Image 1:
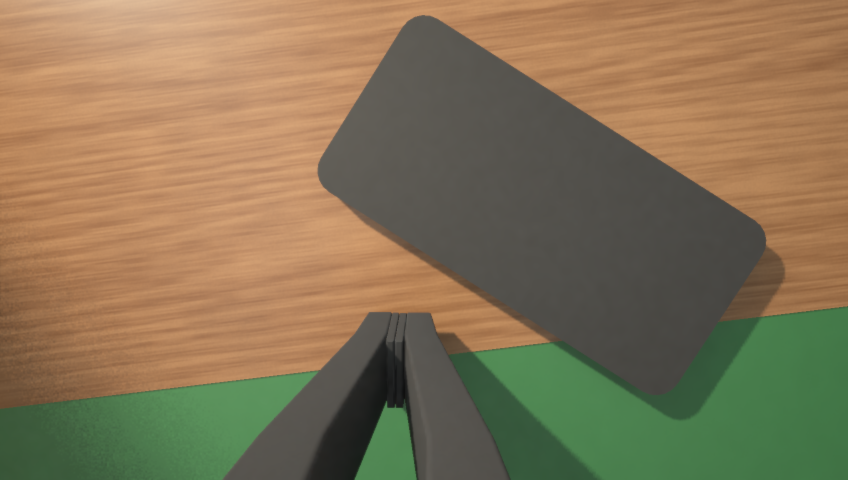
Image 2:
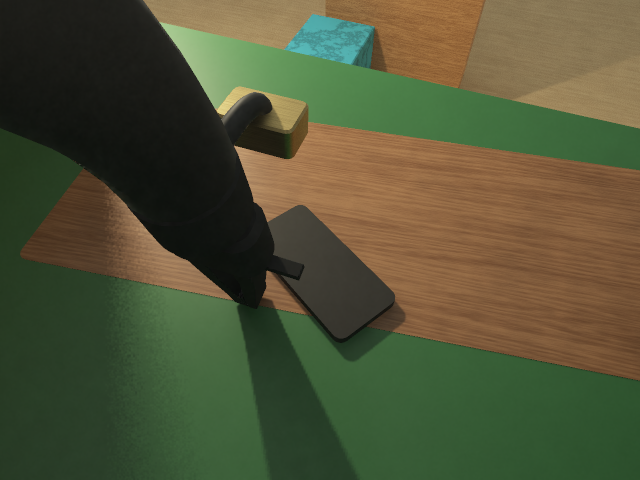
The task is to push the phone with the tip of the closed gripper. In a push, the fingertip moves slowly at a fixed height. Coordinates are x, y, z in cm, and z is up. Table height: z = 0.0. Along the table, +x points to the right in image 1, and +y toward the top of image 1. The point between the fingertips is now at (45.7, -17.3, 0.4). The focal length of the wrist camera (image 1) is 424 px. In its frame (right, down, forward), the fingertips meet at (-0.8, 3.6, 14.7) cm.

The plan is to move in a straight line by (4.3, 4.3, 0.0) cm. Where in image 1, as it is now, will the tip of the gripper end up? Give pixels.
(525, 219)

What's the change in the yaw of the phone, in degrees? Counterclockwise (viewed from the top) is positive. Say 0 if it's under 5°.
0

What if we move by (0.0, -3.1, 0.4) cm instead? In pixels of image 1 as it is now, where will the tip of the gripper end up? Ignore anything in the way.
(399, 435)

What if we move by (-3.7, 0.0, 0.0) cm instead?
(293, 341)

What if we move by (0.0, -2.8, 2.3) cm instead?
(394, 458)
